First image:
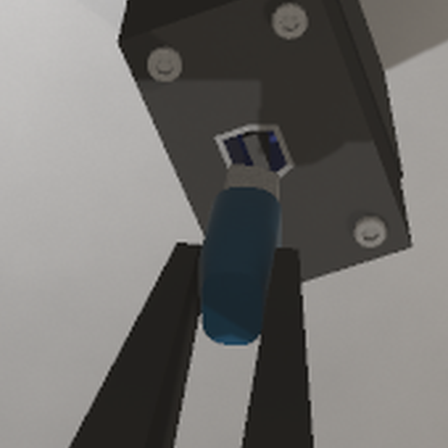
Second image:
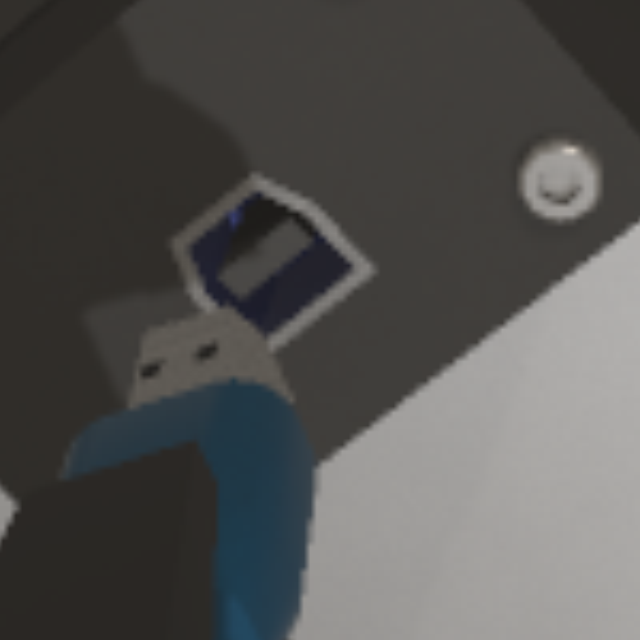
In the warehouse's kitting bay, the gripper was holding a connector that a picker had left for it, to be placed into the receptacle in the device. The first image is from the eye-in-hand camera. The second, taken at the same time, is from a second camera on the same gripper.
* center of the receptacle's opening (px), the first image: (256, 155)
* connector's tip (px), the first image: (254, 189)
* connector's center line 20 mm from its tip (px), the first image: (241, 258)
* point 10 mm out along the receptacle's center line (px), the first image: (256, 184)
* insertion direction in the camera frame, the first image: [-0.03, -0.50, 0.87]
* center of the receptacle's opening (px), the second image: (263, 263)
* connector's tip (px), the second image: (210, 366)
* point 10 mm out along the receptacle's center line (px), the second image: (241, 326)
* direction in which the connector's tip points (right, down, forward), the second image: [0.06, -0.53, 0.85]
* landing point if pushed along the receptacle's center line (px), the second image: (243, 273)
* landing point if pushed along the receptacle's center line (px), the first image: (255, 147)
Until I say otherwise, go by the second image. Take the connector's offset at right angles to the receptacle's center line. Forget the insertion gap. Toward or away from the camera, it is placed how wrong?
Too far away from the camera
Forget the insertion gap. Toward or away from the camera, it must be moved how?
Toward the camera
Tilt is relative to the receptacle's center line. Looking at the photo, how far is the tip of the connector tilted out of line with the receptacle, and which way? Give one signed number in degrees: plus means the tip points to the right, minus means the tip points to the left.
-4.3°
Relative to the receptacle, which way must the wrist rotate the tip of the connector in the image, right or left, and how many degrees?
Right, 4.3 degrees
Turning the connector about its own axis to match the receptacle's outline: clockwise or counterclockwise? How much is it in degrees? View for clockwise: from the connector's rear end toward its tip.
20.9° counterclockwise
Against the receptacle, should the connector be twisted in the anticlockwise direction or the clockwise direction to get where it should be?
anticlockwise
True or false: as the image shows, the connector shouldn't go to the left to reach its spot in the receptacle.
True
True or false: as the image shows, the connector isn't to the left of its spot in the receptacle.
False
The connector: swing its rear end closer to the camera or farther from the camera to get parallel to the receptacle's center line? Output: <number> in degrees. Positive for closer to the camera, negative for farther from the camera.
2.5
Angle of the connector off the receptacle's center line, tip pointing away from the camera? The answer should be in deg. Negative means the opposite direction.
-2.5
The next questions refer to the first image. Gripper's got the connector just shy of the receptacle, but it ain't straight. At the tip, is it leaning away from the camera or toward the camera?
Toward
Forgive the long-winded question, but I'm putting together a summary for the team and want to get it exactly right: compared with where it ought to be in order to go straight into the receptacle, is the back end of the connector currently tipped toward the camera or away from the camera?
Away
